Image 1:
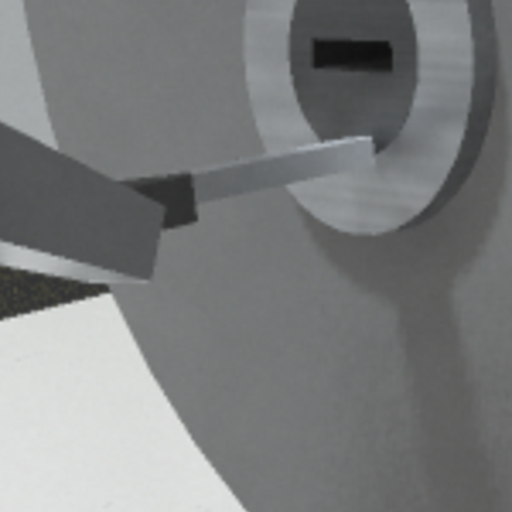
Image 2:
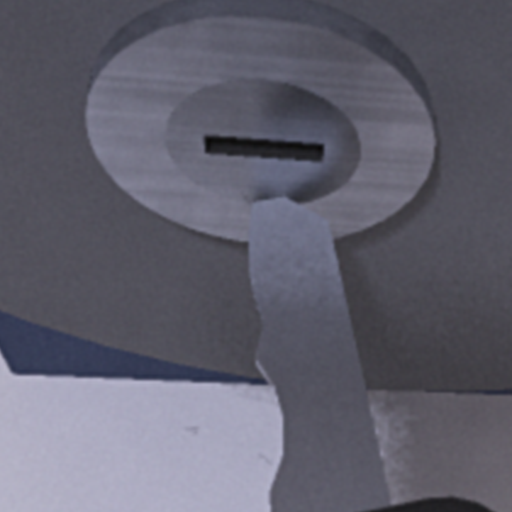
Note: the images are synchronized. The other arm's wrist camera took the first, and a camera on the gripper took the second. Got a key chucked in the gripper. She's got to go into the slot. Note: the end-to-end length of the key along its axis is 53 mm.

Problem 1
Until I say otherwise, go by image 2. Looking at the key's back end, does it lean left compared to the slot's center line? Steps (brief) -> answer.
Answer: Tip at (269, 206)
20 mm back along its center line: (313, 426)
If it were straight, that would be at (258, 430)
The difference has a component of 55.0 px right
At about 13.56 px/mm, that's 55.0 / 13.56 = 4.1 mm
Its back end leans asin(4.1 / 20) = 12° that way, so its tip points left
So: No
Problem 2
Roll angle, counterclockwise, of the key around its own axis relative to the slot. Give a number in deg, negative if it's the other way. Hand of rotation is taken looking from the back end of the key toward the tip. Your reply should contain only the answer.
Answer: 8
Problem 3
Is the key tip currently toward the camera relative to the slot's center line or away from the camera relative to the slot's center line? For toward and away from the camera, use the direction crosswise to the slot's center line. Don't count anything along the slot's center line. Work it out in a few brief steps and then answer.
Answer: Image 2: tip at (269, 206), slot at (264, 148)
Image 1: tip at (352, 151), slot at (351, 55)
Let g be the gap along the axis, d the offset away from image 2's camera, and s the offset to the right in image 2
s ≈ 0.7 mm
In image 2 it looks 4.6 mm out along the axis: 0.78 g + 0.62 d = 4.6
In image 1 it looks 6.8 mm across the axis (down is positive): 0.99 d + 0.16 s = 6.8
Solving: g = 0.5 mm, d = 6.8 mm
So: Away
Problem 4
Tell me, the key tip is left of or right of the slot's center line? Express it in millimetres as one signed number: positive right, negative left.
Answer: 0.7
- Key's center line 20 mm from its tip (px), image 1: (169, 190)
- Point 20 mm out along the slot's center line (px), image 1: (127, 87)
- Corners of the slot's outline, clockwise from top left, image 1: (312, 38), (392, 41), (392, 73), (313, 68)
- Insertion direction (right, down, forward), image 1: [0.85, -0.24, 0.47]
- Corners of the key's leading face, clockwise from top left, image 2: (252, 202), (284, 196), (287, 210), (255, 216)
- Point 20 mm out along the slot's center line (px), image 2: (251, 385)
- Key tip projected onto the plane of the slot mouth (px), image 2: (270, 202)
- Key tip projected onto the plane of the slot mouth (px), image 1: (357, 150)
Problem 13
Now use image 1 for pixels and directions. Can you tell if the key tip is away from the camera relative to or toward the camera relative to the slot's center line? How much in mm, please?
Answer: Away, 0.6 mm
